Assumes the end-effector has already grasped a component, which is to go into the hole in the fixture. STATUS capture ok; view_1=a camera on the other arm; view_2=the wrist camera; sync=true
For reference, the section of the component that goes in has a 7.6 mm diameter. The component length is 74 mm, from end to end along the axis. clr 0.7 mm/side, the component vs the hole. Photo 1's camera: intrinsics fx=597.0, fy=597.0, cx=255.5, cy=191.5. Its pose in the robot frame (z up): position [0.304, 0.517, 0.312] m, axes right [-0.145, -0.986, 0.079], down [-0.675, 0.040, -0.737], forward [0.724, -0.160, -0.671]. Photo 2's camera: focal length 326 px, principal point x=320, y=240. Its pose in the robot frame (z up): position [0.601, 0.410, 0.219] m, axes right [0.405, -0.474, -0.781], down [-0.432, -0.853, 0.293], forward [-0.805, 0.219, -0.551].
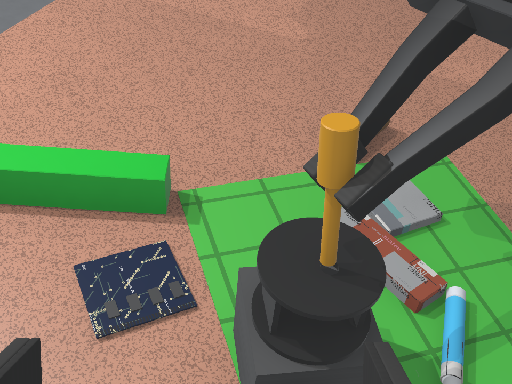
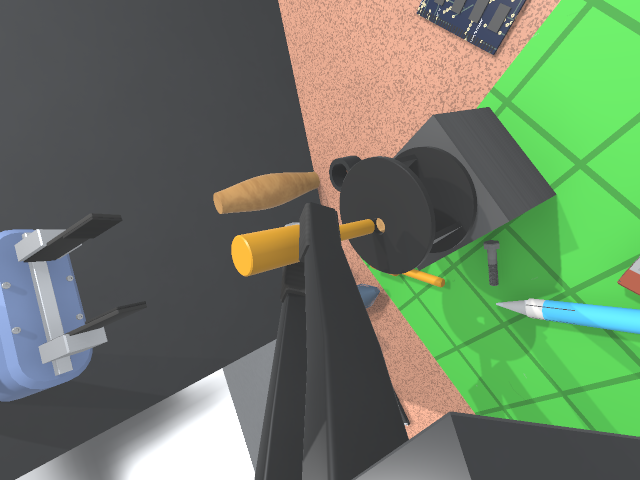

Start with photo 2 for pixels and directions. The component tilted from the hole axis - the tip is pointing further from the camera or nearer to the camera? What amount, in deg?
Further, 7°
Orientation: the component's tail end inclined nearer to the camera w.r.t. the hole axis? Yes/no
Yes
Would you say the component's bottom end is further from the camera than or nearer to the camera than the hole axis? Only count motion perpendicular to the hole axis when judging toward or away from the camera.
Further
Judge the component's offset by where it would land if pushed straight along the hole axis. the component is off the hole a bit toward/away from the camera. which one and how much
away, 1.0 mm
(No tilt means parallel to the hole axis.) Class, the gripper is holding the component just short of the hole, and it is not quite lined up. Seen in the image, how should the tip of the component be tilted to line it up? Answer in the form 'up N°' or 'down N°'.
up 5°
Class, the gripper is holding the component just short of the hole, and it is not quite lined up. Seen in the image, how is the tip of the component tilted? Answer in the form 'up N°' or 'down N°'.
down 5°
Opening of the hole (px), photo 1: x=329, y=267
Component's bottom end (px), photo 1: x=327, y=262
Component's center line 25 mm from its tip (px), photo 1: x=331, y=219
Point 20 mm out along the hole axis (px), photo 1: x=336, y=238
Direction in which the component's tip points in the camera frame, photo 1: [0.00, 0.82, 0.57]
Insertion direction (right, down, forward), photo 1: [-0.08, 0.74, 0.67]
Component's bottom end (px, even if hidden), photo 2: x=369, y=226
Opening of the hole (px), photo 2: x=378, y=226
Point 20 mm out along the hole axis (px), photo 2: x=350, y=237
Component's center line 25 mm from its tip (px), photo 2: x=335, y=234
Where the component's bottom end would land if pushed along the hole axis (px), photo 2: x=375, y=223
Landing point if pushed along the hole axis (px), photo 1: x=326, y=268
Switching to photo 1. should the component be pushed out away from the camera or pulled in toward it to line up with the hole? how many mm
pushed out away from the camera, 1.3 mm
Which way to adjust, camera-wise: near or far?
Far.
